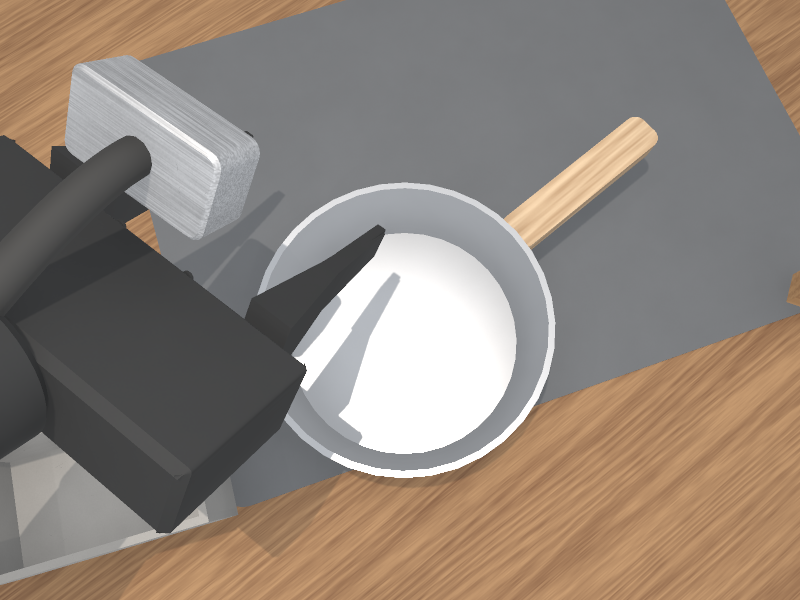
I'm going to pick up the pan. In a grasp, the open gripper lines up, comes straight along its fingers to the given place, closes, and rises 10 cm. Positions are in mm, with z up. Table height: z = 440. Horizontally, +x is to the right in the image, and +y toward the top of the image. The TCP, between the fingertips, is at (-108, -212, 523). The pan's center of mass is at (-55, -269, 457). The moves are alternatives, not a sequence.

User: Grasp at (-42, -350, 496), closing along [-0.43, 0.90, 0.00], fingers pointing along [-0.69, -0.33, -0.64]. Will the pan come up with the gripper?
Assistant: No.

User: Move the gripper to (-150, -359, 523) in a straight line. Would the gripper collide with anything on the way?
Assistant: No.

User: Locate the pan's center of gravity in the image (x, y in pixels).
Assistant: (412, 327)

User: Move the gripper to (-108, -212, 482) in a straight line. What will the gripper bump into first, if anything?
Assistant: Nothing
